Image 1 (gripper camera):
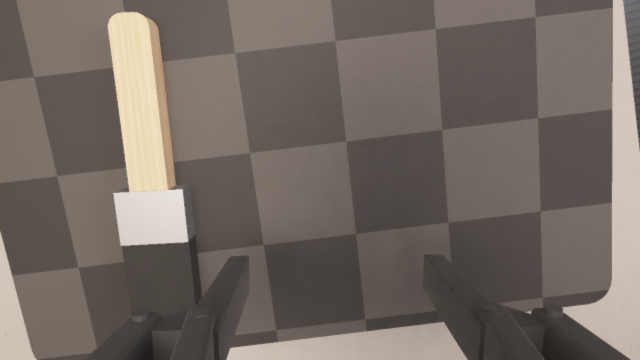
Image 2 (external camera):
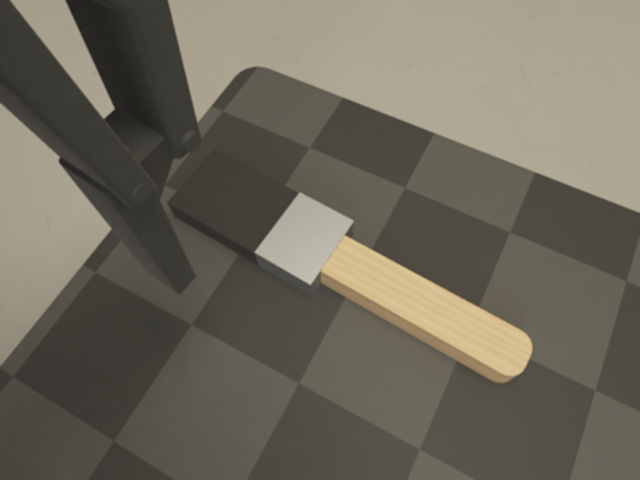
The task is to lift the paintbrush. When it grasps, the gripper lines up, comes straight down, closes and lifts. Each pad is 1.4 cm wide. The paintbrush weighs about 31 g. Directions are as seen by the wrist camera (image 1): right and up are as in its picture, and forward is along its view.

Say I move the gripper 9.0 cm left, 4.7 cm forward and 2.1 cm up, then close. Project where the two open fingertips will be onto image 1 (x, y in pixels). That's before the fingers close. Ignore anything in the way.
(82, 208) and (218, 207)

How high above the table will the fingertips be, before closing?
0.6 cm

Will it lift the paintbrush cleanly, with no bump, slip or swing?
Yes
